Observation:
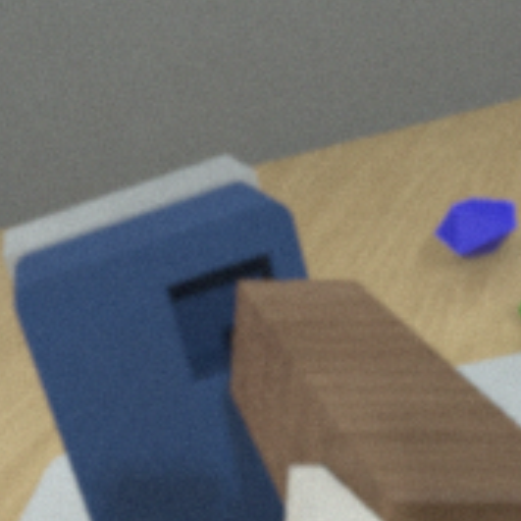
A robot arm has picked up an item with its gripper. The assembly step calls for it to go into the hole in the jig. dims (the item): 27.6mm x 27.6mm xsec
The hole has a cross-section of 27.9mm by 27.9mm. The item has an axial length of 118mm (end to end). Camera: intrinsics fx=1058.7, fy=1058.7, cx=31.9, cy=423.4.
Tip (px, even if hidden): (291, 335)
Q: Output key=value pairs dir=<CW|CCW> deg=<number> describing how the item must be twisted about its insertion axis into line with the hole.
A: dir=CCW deg=18.6
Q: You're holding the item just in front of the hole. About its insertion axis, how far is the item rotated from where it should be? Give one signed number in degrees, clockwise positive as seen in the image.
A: +18.6°
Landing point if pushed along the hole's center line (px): (263, 306)
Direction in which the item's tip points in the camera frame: [0.01, -0.37, 0.93]
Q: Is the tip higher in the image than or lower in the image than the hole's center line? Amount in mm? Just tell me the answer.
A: 3.8 mm higher
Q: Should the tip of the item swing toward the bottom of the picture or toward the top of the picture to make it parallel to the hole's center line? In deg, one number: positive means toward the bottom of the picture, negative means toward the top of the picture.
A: 2.1
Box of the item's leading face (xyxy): [235, 283, 349, 385]
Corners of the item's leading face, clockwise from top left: (242, 284), (349, 283), (338, 385), (235, 385)
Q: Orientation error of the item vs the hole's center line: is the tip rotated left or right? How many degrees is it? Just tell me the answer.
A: 1.4° right
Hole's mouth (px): (232, 320)
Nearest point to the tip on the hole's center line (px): (256, 350)
